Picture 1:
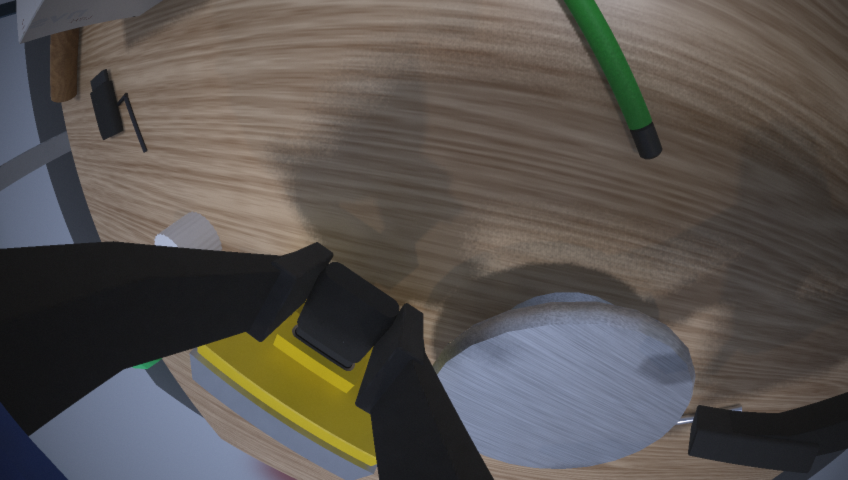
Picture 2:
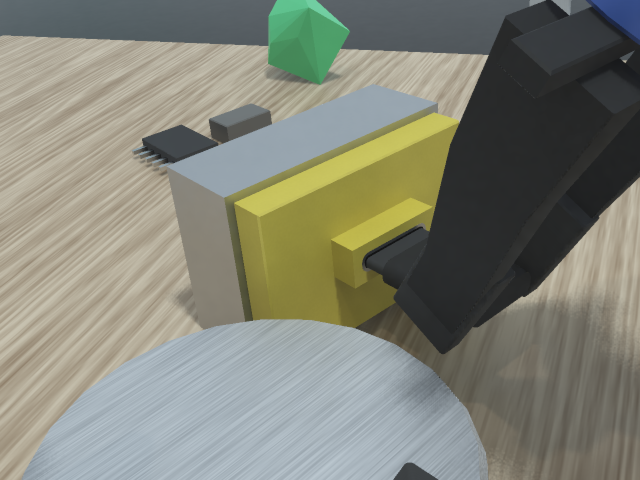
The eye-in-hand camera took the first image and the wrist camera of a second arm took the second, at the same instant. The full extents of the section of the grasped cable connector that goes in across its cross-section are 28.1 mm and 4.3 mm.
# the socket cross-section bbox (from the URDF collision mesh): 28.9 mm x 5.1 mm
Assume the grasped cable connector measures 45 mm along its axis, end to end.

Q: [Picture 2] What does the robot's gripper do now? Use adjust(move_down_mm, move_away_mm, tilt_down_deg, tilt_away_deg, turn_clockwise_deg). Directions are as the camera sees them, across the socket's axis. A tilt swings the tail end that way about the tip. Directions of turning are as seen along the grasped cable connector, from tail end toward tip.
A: adjust(-0.2, -0.1, 0, 0, 0)
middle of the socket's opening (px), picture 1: [323, 347]
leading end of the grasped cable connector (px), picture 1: [323, 347]
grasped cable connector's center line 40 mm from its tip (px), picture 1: [357, 297]
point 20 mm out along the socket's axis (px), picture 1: [338, 325]
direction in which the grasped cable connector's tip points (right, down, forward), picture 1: [-0.49, 0.65, 0.58]
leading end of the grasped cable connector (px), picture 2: [395, 247]
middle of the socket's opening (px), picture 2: [394, 246]
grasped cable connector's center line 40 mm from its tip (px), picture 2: [488, 292]
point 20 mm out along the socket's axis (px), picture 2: [438, 268]
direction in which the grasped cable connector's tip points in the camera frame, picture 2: [-0.65, -0.34, 0.68]
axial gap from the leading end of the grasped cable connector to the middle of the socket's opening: 0.2 mm
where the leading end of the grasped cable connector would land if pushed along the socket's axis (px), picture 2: [394, 247]
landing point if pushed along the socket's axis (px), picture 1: [323, 347]
